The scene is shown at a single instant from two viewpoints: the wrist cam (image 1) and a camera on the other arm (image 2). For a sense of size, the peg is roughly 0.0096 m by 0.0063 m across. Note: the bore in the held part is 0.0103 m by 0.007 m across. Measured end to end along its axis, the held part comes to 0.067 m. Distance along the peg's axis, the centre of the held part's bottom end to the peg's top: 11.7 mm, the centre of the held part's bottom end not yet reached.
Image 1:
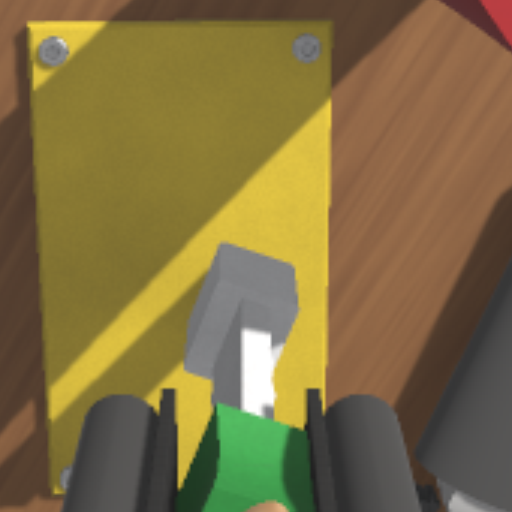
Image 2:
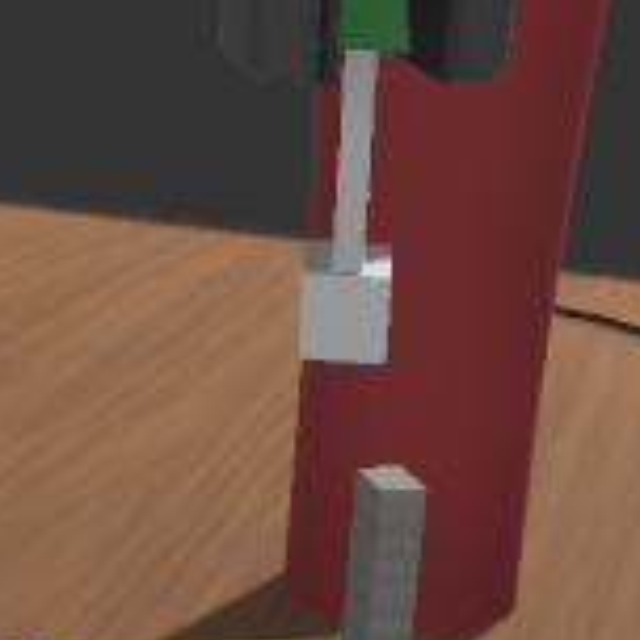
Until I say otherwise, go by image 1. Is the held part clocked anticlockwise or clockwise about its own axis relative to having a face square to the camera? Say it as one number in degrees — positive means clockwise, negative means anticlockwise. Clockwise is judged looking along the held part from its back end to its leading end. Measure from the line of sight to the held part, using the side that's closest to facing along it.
20
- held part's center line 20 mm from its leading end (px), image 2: (351, 204)
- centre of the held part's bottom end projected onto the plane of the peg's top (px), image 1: (237, 264)
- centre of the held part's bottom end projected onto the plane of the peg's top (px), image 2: (335, 424)
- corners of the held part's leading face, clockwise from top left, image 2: (301, 323), (386, 328), (385, 365), (296, 359)
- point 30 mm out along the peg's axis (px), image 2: (413, 253)
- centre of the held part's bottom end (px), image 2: (342, 343)

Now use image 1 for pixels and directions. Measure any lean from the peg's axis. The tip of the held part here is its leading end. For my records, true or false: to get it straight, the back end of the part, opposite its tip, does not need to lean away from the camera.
True

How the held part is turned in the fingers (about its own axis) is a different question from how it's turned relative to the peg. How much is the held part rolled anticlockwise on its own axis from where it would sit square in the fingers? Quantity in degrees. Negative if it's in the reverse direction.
-20

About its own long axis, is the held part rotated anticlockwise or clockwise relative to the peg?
clockwise

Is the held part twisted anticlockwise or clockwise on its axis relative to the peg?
clockwise
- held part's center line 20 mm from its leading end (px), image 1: (240, 370)
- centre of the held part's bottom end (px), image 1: (240, 295)
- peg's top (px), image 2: (391, 478)
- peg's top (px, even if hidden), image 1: (233, 402)

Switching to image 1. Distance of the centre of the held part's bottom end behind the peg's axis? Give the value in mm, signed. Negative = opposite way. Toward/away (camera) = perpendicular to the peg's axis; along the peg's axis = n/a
-25

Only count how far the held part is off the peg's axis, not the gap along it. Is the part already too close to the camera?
Yes

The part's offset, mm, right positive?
3 mm

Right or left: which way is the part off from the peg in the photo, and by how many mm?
Right, 3 mm

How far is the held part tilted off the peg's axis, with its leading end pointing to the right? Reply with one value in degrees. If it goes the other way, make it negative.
3

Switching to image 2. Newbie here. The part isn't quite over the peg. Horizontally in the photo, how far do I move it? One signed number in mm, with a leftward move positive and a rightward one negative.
-8 mm

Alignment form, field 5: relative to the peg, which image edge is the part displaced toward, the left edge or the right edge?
Left edge
